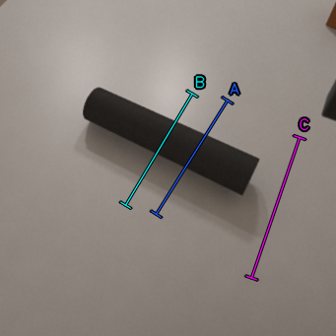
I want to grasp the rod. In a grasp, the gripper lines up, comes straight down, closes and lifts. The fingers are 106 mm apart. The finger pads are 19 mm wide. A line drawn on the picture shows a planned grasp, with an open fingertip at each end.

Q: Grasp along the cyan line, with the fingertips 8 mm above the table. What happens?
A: It's held firmly, and lifts cleanly.
